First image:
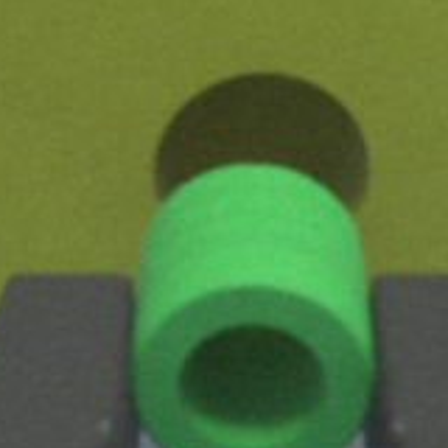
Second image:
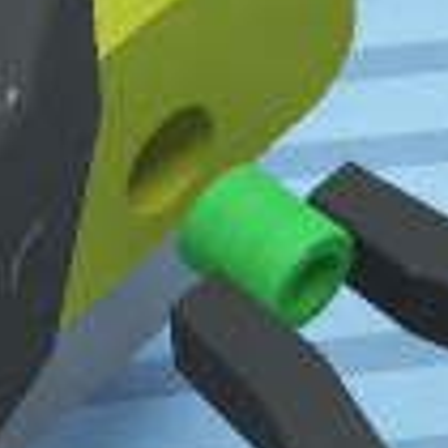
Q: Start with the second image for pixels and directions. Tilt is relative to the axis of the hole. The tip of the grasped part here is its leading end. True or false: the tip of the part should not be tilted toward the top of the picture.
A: True

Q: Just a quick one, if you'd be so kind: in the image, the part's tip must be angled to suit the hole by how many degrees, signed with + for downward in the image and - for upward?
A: +3°

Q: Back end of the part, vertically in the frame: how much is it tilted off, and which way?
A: 3°, down

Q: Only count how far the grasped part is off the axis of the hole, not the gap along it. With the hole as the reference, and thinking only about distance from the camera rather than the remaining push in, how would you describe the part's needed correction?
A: Closer to the camera

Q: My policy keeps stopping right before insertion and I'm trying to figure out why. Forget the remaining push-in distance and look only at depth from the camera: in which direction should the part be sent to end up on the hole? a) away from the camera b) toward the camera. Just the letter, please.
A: b

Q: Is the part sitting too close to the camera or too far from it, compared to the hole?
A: Too far

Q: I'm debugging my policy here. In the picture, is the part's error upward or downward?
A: Downward

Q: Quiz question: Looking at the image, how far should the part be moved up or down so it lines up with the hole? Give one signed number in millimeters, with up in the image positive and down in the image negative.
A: +2.0 mm

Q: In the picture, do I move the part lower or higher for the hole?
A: Move it higher in the picture.
